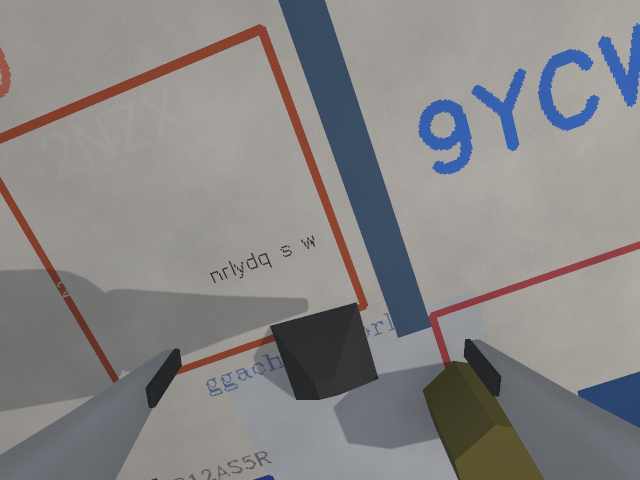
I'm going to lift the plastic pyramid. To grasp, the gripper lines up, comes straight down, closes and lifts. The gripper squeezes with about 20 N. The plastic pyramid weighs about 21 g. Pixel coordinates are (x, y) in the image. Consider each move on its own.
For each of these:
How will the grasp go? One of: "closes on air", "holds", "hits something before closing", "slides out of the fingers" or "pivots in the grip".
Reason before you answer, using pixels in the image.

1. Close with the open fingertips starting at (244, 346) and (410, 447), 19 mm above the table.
Way in: clear.
The fingers overlap it by 9 mm from their tips.
They meet a corner or a slope.
That's too steep for friction to hold.
Answer: slides out of the fingers

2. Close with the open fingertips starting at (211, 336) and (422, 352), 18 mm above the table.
Way in: clear.
The fingers overlap it by 3 mm from their tips.
They meet a corner or a slope.
That's too steep for friction to hold.
Answer: slides out of the fingers
